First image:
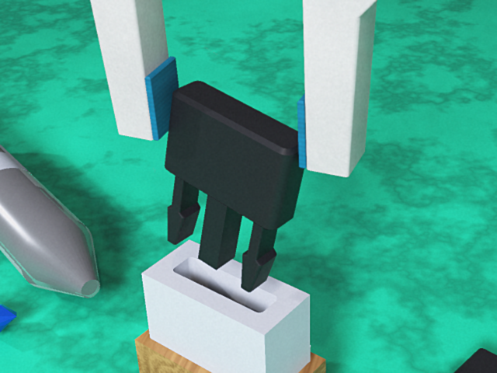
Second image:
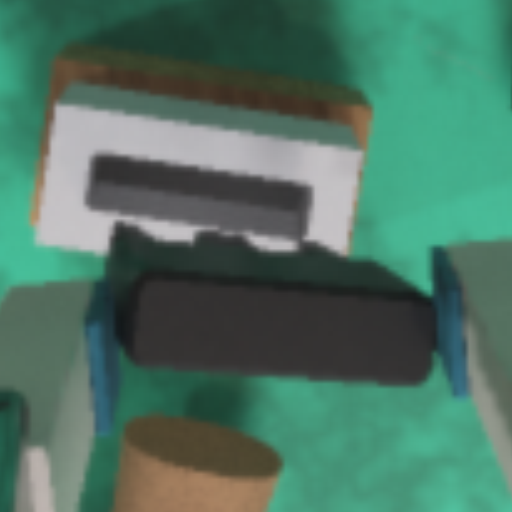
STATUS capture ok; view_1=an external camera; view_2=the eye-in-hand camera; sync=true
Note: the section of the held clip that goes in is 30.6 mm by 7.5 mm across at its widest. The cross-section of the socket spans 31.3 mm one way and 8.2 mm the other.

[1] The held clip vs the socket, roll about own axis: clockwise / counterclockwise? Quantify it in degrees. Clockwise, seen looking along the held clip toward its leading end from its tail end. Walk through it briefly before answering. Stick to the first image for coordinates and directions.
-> Across its leading end, its midline runs from [175, 233] to [258, 286]
Matched to the socket, that would run from [176, 233] to [258, 286]
So it's rolled about 1° counterclockwise
Answer: 1 degree counterclockwise
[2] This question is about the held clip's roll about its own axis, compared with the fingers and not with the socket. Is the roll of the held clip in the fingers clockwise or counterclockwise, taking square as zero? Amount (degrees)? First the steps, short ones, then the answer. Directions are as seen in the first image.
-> Across its leading end, its midline runs from [175, 233] to [258, 286]
Square in the fingers, that would run from [168, 239] to [264, 280]
So it's rolled about 13° clockwise
Answer: 13 degrees clockwise
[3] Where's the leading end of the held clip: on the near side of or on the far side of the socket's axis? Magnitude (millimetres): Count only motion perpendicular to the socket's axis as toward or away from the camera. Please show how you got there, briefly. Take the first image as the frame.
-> Leading end at [216, 259], socket at [223, 283]
Gap along the axis ≈ 12.6 mm
Pushed straight in, it lands at [219, 298]
Its miss has a component of 14.2 px to the near side
Scale that way ≈ 2.37 px/mm
Offset = 14.2 / 2.37 = 6.0 mm
Answer: 6.0 mm to the near side
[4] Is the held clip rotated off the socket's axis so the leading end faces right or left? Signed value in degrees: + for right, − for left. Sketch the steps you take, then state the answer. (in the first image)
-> Leading end at [216, 259]
30 mm back along its center line: [232, 161]
If it were straight, that would be at [208, 156]
The difference has a component of 23.4 px right
At about 4.26 px/mm, that's 23.4 / 4.26 = 5.5 mm
Its tail end leans asin(5.5 / 30) = 11° that way, so its leading end points left
Answer: -11
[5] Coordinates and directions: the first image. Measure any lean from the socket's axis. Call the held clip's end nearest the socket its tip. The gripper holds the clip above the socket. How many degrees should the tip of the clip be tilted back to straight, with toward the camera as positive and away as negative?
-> +4°
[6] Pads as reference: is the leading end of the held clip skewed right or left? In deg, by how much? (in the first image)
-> 12 degrees left
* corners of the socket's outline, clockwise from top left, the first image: [170, 270], [190, 255], [279, 297], [260, 314]
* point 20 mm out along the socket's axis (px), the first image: [219, 221]
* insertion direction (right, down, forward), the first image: [0.04, 0.85, 0.53]
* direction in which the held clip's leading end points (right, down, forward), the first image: [-0.15, 0.81, 0.57]
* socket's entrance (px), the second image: [199, 197]
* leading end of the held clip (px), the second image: [214, 259]
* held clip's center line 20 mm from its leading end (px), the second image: [244, 289]
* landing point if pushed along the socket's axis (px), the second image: [214, 238]
